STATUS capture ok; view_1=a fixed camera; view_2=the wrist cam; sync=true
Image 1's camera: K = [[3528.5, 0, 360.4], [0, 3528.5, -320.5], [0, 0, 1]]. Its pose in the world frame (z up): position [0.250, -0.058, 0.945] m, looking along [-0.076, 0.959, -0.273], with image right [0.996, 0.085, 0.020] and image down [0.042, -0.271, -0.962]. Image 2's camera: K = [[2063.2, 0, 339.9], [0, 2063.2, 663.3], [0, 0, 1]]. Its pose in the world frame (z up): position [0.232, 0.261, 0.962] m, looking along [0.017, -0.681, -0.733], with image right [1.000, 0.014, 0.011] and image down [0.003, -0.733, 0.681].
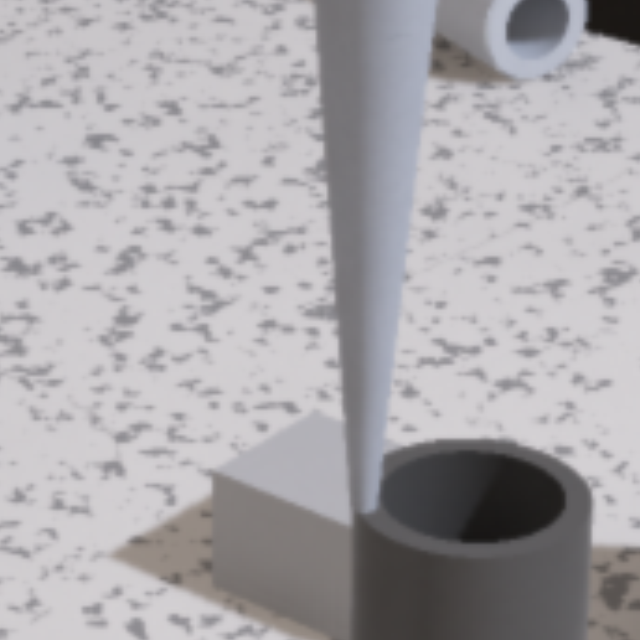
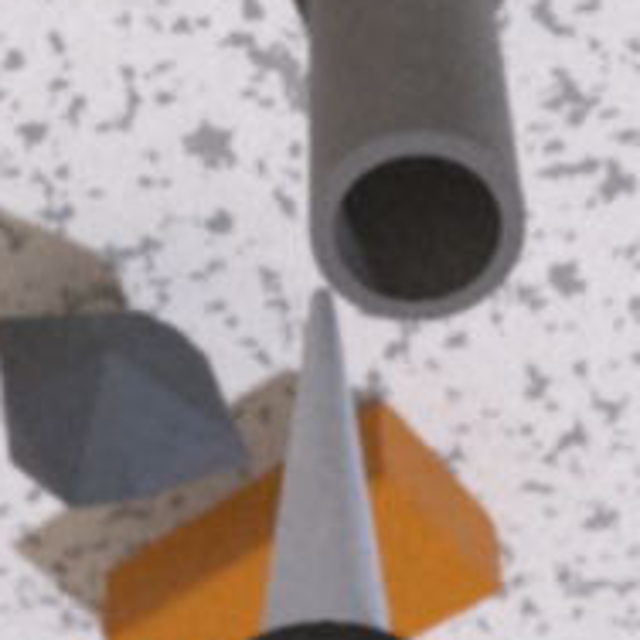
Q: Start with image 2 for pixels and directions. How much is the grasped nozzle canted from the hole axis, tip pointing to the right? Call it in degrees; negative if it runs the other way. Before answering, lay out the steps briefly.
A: Tip at [322, 296]
30 mm back along its center line: [324, 535]
If it were straight, that would be at [324, 529]
The difference has a component of 0.1 px to the right
At about 14.07 px/mm, that's 0.1 / 14.07 = 0.0 mm
Its rear end leans asin(0.0 / 30) = 0° that way
Answer: 0
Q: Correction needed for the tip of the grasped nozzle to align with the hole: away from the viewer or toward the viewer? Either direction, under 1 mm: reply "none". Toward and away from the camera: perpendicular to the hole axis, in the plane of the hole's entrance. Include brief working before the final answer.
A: Image 2: tip at [322, 296], hole at [417, 230]
Image 1: tip at [363, 505], hole at [472, 495]
Let g be the gap along the axis, d the offset away from image 2's camera, and s the offset to the right in image 2
s ≈ -7.9 mm
In image 2 it looks 4.7 mm out along the axis: 0.52 g + 0.85 d + 0.04 s = 4.7
In image 1 it looks -1.0 mm out along the axis: 0.88 g - 0.48 d + 0.01 s = -1.0
Solving: g = 1.6 mm, d = 4.9 mm
Answer: toward
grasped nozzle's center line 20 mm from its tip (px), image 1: [369, 252]
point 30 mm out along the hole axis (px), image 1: [485, 114]
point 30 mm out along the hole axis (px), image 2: [433, 456]
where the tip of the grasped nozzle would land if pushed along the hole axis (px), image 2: [322, 286]
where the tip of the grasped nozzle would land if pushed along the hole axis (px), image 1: [362, 525]
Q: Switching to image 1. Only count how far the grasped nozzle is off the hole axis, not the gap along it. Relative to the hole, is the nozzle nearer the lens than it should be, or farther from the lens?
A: Nearer
